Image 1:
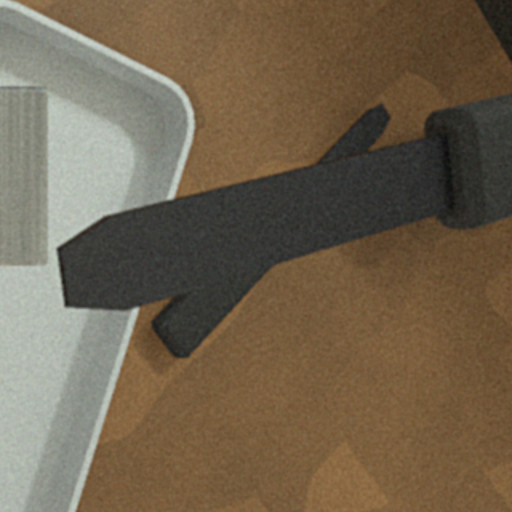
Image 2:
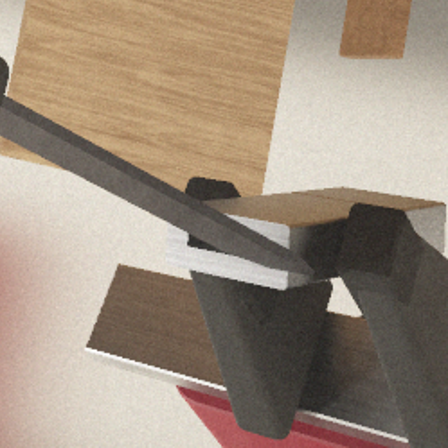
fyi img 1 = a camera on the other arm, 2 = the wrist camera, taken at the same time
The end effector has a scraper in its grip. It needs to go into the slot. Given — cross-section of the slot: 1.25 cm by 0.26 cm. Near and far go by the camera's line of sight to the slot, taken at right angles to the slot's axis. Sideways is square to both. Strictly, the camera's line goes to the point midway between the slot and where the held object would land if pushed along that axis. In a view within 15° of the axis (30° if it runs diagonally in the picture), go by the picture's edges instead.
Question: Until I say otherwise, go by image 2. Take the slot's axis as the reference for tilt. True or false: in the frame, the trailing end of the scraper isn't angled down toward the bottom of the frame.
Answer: True
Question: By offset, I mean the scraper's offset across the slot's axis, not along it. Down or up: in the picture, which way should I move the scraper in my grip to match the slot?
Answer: up
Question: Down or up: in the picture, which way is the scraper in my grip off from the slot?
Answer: down
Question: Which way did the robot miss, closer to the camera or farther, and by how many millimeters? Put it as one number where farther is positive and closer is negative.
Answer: -10 mm
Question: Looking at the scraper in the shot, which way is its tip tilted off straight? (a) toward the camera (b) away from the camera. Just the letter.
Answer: a
